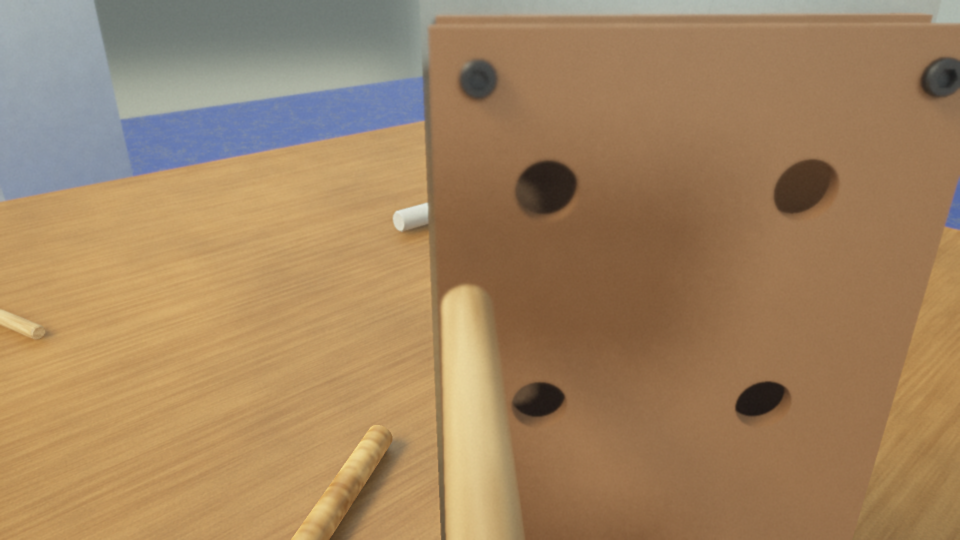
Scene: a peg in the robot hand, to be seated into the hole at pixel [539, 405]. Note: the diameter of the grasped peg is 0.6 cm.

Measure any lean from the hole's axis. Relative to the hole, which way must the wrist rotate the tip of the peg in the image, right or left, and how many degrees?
Right, 3 degrees
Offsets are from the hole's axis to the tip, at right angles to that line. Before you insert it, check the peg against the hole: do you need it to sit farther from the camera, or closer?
Farther
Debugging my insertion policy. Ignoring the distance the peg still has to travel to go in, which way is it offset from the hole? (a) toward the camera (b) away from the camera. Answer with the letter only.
a
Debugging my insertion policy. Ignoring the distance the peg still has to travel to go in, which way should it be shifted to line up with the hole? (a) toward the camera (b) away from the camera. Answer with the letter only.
b
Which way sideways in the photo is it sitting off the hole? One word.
left
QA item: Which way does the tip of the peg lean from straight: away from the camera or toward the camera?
The tip leans 6° toward the camera.
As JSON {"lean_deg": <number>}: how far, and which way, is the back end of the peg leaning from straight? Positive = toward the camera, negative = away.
{"lean_deg": -6}
